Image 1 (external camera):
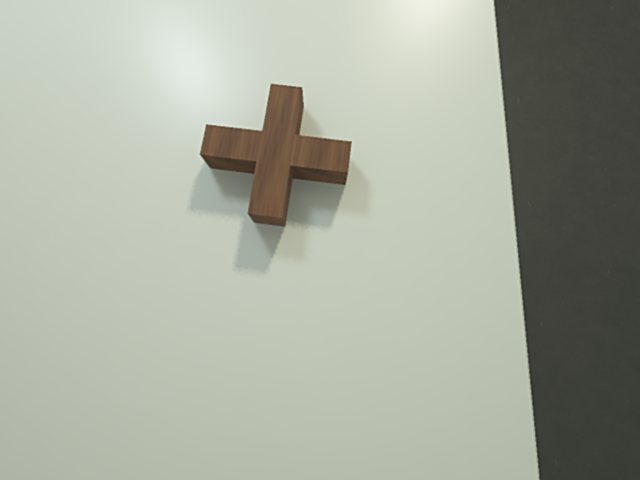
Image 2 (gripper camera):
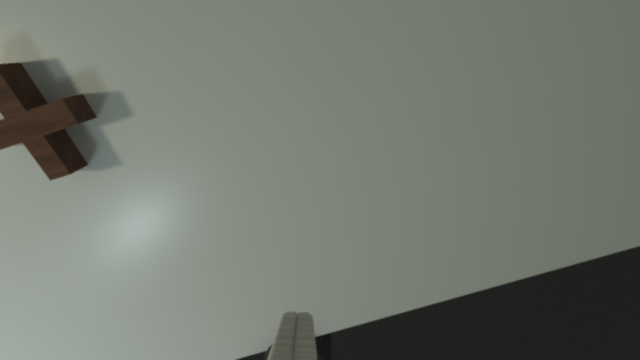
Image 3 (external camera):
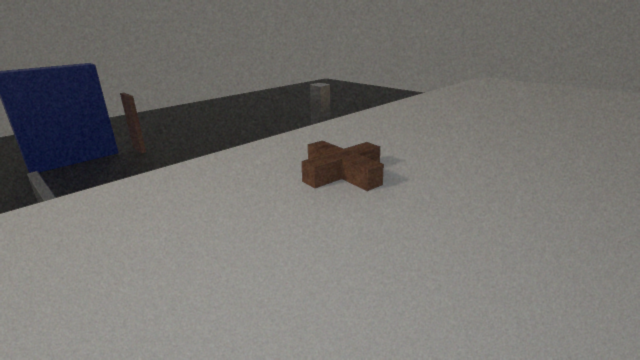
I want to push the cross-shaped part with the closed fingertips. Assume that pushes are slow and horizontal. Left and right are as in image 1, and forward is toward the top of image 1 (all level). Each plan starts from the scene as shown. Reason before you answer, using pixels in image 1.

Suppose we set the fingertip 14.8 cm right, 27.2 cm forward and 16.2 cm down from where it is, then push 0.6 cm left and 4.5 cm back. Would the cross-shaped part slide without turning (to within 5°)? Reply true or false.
Center of mass: (278, 155)
Path: (291, 68) to (281, 124)
Looking along the push, its line passes 0.1 cm right of the center of mass.
That leaves almost no lever to turn it.
Answer: true

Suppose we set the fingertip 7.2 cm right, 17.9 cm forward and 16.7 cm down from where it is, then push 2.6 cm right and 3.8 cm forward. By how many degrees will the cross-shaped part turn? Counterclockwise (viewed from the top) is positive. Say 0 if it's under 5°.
Center of mass: (278, 155)
Path: (178, 193) to (219, 142)
Looking along the push, its line passes 4.1 cm left of the center of mass.
Pushing on the left turns it clockwise.
Answer: -20

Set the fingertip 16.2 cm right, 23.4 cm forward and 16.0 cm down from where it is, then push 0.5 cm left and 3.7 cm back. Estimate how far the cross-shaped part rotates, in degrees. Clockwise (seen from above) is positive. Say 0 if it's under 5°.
Center of mass: (278, 155)
Path: (309, 115) to (302, 165)
Looking along the push, its line passes 1.8 cm left of the center of mass.
Pushing on the left turns it clockwise.
Answer: 24

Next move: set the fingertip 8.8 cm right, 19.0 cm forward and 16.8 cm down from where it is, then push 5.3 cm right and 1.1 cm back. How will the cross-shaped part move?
Center of mass: (278, 155)
Path: (201, 179) to (277, 194)
Looking along the push, its line passes 2.6 cm right of the center of mass.
Pushing on the right turns it counterclockwise.
Answer: It slides, and turns counterclockwise by about 20° (seen from above).

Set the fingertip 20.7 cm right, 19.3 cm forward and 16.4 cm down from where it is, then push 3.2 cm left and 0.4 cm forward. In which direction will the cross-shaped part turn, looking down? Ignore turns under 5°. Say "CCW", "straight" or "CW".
Center of mass: (278, 155)
Path: (376, 171) to (329, 166)
Looking along the push, its line passes 0.3 cm left of the center of mass.
That leaves almost no lever to turn it.
Answer: straight

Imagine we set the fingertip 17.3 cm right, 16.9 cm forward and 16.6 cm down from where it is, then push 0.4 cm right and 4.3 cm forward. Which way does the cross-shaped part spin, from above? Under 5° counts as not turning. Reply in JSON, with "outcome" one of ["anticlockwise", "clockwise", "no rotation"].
Center of mass: (278, 155)
Path: (326, 207) to (331, 148)
Looking along the push, its line passes 3.6 cm right of the center of mass.
Pushing on the right turns it counterclockwise.
Answer: {"outcome": "anticlockwise"}
